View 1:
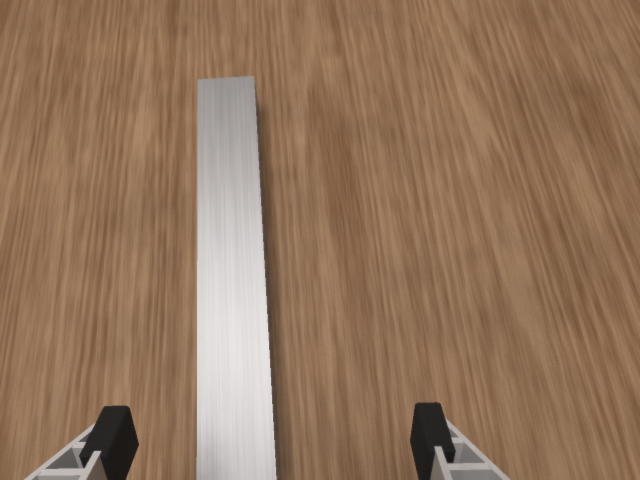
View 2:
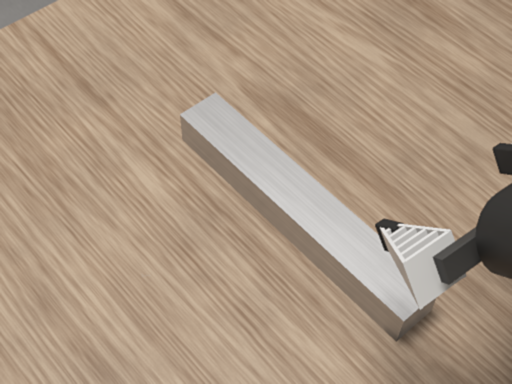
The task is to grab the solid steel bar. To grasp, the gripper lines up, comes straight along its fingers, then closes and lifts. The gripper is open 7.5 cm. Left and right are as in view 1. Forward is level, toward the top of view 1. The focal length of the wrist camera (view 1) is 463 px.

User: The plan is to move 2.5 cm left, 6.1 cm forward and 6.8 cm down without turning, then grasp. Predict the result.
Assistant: It swings in the fingers, since they grip too far from its center of mass.

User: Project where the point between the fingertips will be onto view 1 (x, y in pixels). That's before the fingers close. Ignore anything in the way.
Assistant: (236, 283)

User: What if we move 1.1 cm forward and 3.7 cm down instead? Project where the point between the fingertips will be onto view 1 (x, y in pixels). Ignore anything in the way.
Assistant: (283, 391)

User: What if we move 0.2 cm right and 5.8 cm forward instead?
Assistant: (286, 228)
